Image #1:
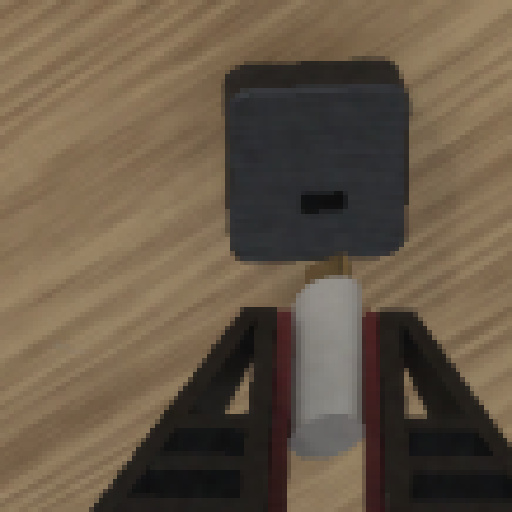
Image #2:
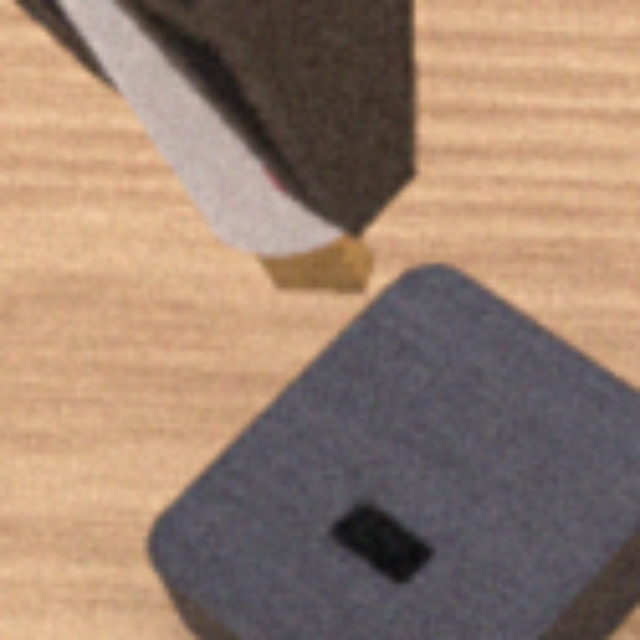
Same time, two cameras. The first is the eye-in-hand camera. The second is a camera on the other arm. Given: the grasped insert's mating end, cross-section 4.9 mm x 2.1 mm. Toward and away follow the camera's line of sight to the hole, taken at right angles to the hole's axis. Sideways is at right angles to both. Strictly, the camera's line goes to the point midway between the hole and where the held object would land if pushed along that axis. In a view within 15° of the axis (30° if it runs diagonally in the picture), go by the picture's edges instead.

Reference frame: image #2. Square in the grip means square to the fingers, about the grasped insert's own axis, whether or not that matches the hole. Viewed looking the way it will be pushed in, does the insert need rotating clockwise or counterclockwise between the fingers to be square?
clockwise

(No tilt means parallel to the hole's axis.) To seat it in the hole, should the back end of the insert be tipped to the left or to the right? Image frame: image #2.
right

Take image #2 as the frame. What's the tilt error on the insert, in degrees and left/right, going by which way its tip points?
7° right

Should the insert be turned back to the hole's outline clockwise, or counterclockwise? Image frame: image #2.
clockwise

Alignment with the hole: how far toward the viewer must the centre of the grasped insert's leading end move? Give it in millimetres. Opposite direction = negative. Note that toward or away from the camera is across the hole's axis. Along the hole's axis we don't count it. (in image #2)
+3.0

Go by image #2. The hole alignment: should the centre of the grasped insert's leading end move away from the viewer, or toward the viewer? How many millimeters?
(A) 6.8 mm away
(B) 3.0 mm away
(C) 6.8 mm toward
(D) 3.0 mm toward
D
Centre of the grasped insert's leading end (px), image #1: (328, 267)
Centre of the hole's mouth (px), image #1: (323, 203)
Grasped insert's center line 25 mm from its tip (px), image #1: (326, 418)
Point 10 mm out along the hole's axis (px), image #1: (332, 246)
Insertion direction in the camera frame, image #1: [-0.09, -0.32, 0.94]
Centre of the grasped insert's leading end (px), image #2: (326, 274)
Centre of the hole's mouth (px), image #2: (381, 540)
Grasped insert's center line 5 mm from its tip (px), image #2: (290, 216)
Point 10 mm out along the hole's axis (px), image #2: (343, 446)
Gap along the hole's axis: 20.1 mm
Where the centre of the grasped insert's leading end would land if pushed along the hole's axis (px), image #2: (403, 479)
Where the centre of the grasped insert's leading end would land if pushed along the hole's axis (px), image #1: (309, 179)
